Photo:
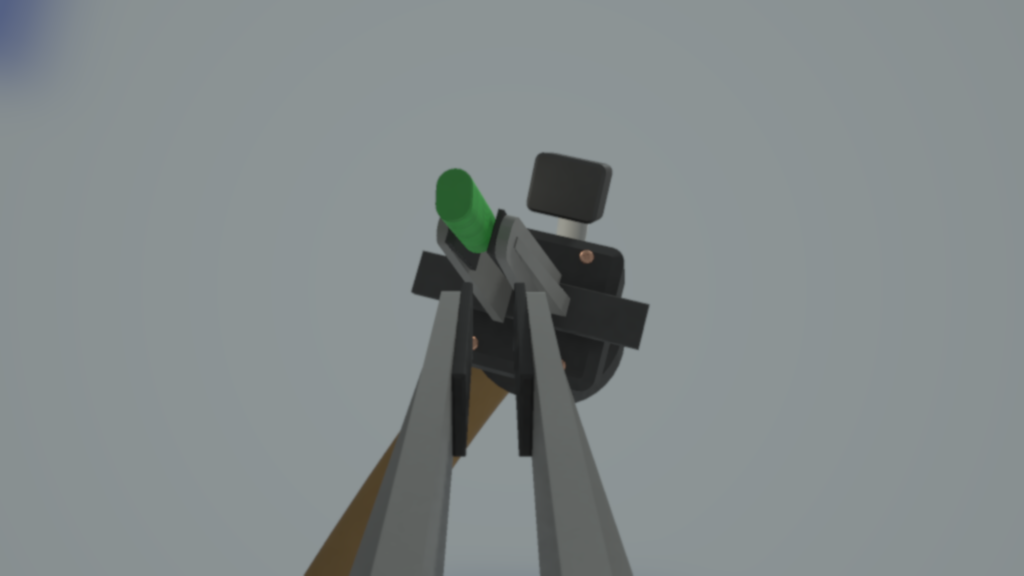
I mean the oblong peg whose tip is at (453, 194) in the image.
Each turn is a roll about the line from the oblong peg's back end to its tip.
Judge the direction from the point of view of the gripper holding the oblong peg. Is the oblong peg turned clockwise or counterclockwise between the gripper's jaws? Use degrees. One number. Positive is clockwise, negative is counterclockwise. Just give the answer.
+14
